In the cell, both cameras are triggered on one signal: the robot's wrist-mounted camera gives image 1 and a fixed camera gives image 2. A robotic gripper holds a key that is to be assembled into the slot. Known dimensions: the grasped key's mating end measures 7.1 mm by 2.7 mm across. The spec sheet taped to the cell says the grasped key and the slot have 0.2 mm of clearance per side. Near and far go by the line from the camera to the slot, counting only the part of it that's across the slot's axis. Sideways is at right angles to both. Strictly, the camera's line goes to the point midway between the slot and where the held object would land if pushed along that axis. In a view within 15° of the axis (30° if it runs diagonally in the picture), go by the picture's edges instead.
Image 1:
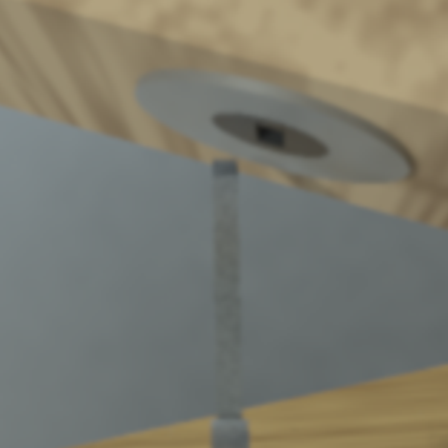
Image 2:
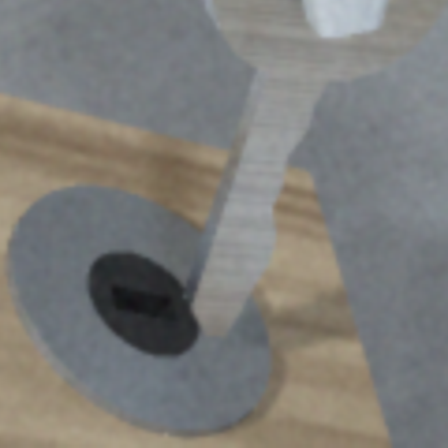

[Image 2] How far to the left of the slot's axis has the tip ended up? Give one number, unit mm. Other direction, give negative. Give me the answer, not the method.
-6.8

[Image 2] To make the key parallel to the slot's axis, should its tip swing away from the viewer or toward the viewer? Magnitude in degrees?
7° away

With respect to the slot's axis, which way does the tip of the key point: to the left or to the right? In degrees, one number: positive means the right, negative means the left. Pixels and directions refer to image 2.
19
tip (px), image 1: (225, 162)
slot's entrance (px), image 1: (270, 135)
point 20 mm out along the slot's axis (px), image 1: (216, 315)
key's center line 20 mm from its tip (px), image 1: (228, 337)
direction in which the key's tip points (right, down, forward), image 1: [-0.01, -0.96, 0.27]
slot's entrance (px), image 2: (143, 303)
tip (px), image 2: (211, 328)
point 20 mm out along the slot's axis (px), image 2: (248, 174)
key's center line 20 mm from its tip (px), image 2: (269, 153)
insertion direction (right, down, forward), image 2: [-0.55, 0.74, 0.39]
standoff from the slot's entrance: 3.0 mm
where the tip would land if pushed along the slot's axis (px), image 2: (195, 347)
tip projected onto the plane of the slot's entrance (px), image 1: (232, 137)

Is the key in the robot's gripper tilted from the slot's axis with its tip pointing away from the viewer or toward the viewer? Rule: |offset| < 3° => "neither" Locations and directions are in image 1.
away
